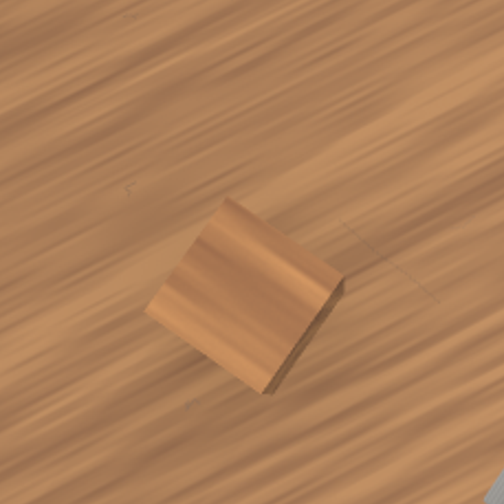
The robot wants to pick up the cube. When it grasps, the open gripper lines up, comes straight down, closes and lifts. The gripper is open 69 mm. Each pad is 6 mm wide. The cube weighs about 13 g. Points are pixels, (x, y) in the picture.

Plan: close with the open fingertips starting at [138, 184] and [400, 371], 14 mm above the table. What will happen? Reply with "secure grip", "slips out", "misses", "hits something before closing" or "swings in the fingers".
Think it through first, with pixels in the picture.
Way in: clear.
The fingers overlap it by 14 mm from their tips.
Width at the pads: 27 mm
Once gripped, the pads press on it head-on.
Weight: about 13 g
Center of mass: [251, 301], 6 mm horizontally from the middle of where it's gripped
The pads can hold that.
Answer: secure grip
